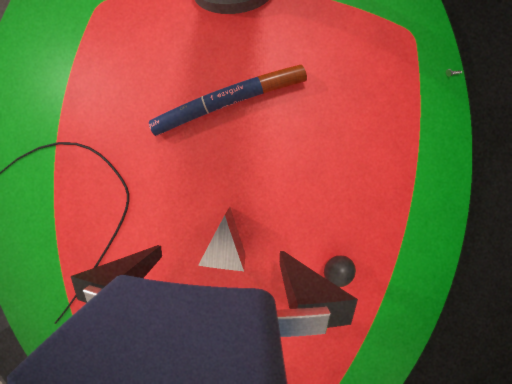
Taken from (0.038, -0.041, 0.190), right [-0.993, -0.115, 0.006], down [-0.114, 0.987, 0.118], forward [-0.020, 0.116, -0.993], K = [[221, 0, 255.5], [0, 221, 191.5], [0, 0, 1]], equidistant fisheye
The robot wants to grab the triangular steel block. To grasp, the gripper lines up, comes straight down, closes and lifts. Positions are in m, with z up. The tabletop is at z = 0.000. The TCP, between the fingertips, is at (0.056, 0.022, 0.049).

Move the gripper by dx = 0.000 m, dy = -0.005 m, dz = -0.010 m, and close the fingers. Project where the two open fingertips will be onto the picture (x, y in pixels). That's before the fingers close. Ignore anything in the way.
(166, 239) and (278, 244)

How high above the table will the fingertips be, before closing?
0.039 m

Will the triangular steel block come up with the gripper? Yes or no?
No

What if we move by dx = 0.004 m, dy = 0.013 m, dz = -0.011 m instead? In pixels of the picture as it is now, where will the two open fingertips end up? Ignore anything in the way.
(163, 259) and (270, 265)

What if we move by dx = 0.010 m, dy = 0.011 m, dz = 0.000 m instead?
(149, 262) and (262, 270)

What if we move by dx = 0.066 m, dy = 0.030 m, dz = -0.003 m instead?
(98, 265) and (185, 279)

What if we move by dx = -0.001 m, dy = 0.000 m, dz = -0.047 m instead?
(182, 232) and (275, 235)

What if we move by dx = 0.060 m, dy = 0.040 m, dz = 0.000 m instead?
(103, 278) and (191, 294)

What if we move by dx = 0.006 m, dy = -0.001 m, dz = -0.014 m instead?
(161, 242) and (270, 247)

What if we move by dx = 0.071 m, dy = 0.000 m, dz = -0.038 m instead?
(113, 222) and (192, 229)
